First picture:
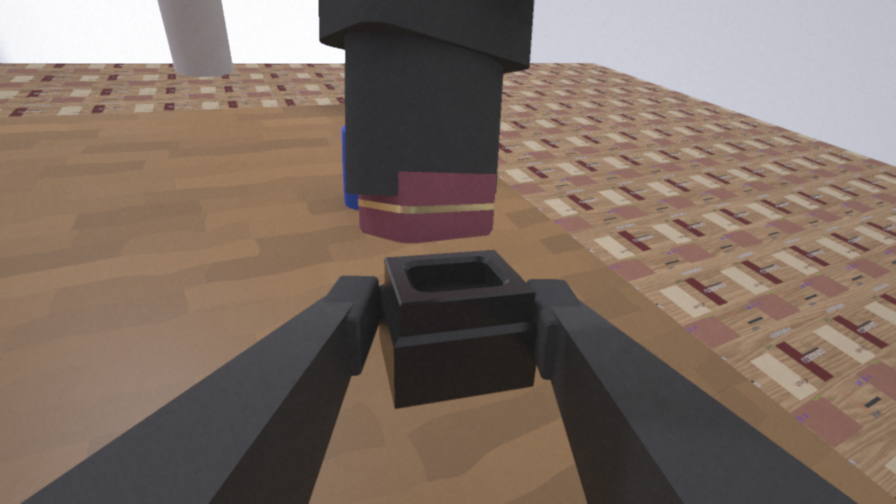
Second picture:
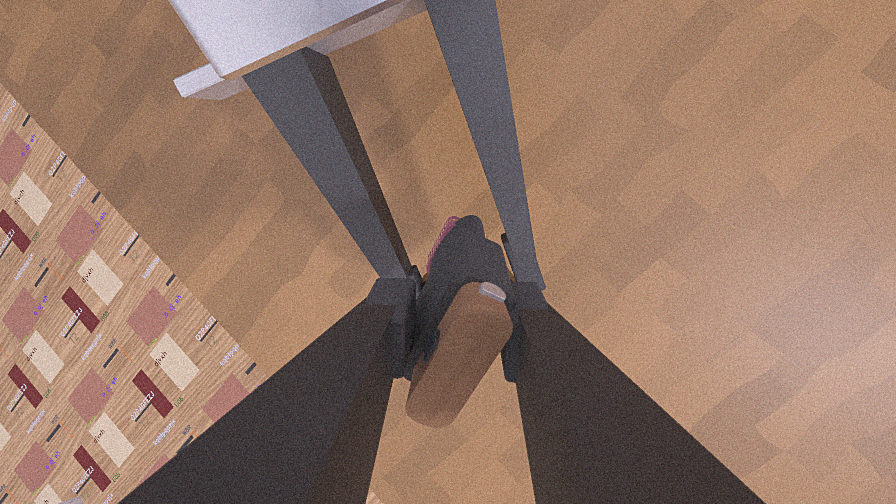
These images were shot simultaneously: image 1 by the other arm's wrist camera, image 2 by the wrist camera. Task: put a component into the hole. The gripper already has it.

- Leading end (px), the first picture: (427, 233)
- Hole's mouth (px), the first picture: (454, 272)
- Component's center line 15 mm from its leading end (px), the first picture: (430, 128)
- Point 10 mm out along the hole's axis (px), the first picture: (456, 228)
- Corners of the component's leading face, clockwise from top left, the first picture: (357, 231), (442, 224), (495, 234), (406, 244)
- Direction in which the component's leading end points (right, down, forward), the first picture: [-0.04, 0.98, 0.19]
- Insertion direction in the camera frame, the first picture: [-0.03, 0.92, 0.38]
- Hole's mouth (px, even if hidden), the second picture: (468, 297)
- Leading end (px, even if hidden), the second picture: (456, 245)
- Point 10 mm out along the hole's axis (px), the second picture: (467, 307)
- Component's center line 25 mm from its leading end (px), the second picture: (456, 282)
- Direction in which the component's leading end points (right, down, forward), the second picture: [0.02, -0.41, 0.91]
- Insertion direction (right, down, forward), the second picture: [0.08, -0.23, 0.97]
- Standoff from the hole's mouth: 1.70 cm
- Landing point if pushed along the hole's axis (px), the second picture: (459, 234)
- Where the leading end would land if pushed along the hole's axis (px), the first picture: (425, 330)
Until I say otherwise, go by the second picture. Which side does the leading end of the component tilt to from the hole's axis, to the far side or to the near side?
Near side
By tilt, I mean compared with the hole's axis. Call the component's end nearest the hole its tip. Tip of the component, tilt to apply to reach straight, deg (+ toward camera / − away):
-10°
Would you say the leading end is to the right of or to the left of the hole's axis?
Left
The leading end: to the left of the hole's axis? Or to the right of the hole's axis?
Left
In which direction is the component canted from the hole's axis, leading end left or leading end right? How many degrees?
5 deg left
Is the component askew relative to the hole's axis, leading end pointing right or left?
Left
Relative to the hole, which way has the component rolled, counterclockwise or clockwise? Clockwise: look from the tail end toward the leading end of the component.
Counterclockwise
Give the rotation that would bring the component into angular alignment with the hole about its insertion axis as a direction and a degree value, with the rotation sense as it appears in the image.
clockwise 26 deg
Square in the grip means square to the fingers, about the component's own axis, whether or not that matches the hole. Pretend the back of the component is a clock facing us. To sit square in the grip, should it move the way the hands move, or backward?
It should move backward, 25°.
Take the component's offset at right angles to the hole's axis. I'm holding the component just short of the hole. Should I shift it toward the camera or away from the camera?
I should shift it away from the camera.
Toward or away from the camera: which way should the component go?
Away from the camera
